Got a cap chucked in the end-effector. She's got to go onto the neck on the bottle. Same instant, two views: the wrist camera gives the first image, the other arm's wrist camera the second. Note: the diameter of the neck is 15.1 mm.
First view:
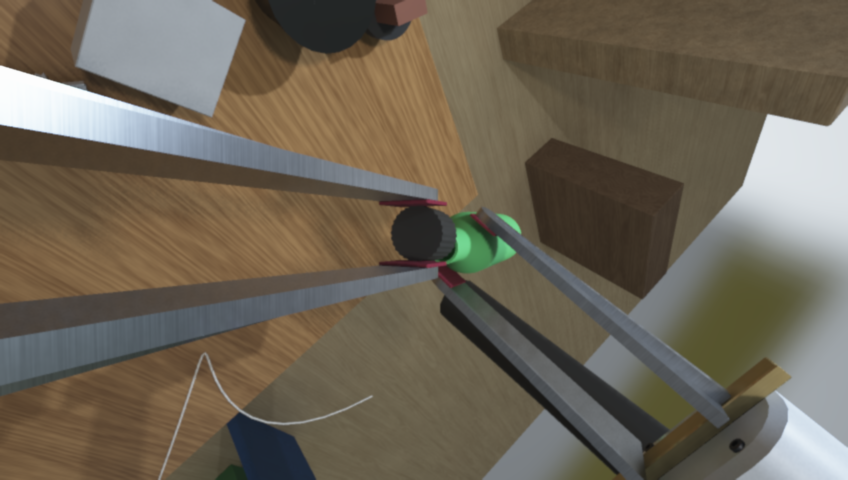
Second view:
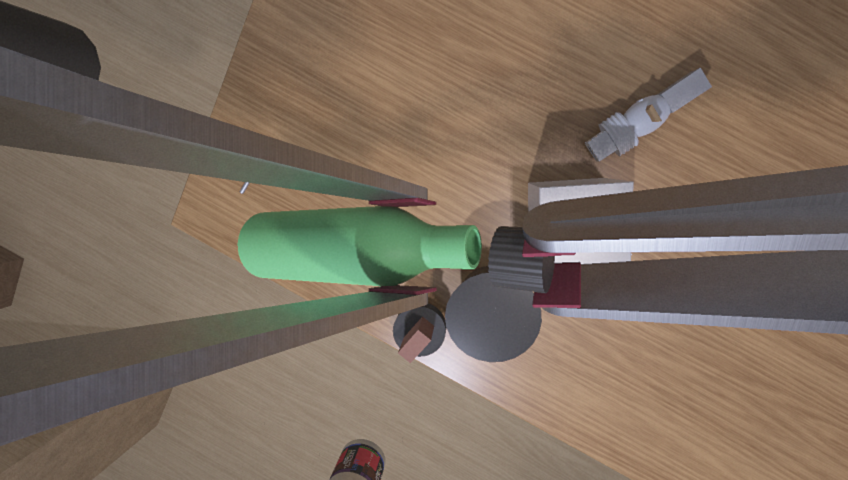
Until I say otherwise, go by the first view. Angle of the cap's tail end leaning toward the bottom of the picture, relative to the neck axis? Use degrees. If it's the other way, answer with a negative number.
-4

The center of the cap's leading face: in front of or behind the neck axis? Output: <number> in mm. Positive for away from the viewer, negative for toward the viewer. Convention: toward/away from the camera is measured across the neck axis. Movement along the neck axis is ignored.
1

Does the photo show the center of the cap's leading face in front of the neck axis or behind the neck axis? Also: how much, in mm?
1 mm behind
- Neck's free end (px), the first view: (441, 246)
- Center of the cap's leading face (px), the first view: (432, 235)
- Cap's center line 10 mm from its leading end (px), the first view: (423, 234)
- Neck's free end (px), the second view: (473, 247)
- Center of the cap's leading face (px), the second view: (498, 256)
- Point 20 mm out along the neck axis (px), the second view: (532, 247)
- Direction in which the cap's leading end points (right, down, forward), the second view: [-0.88, -0.08, 0.47]
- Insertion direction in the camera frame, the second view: [-0.86, -0.01, 0.51]
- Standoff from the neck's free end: 7 mm
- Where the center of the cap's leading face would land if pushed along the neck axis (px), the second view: (478, 255)
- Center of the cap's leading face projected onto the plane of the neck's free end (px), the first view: (438, 234)

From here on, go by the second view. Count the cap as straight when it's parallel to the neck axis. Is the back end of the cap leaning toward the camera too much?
No

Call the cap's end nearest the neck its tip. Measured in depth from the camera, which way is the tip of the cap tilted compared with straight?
Toward the camera
